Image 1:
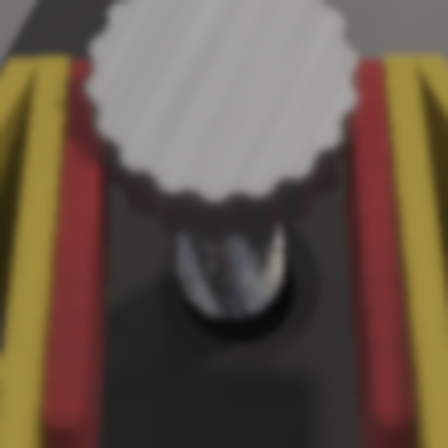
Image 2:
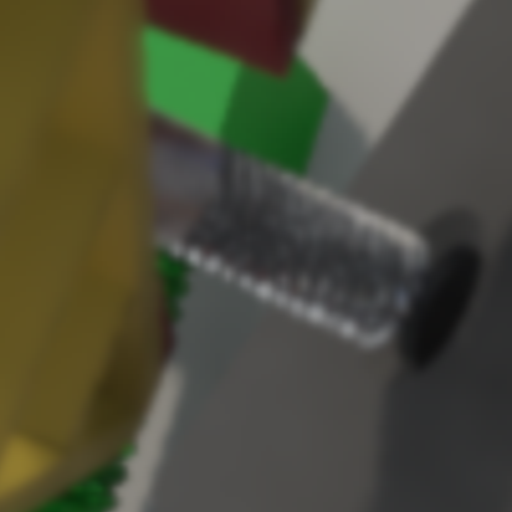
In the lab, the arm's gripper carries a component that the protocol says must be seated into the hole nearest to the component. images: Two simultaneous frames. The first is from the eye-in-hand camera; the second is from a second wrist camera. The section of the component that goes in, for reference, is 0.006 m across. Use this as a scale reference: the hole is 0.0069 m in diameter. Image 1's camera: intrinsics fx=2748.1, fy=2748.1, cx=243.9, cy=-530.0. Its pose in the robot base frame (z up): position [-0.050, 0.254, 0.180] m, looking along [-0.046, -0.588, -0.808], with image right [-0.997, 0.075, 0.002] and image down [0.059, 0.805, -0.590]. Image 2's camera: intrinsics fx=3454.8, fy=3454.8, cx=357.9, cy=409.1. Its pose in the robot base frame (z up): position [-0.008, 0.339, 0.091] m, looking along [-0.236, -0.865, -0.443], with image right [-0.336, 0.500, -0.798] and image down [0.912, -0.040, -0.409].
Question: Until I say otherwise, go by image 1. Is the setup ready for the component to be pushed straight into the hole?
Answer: Not yet. Tilt the component's tail end 4° to the near side, pivoting on its leading end. Then guide it straight in.
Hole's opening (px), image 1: (238, 282)
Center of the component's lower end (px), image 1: (231, 273)
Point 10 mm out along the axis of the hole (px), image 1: (238, 221)
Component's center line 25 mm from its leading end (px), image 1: (222, 77)
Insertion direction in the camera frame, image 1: [0.00, 0.59, 0.81]
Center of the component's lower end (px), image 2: (394, 293)
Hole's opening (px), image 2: (423, 298)
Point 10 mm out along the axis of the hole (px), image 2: (257, 209)
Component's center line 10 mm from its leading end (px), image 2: (219, 207)
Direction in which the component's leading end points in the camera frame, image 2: [0.83, 0.39, 0.38]
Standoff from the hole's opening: 2 mm
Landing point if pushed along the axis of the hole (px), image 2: (419, 306)
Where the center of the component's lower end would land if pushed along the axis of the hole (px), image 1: (231, 282)
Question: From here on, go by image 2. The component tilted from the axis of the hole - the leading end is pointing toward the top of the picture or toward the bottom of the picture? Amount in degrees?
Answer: Up, 2°
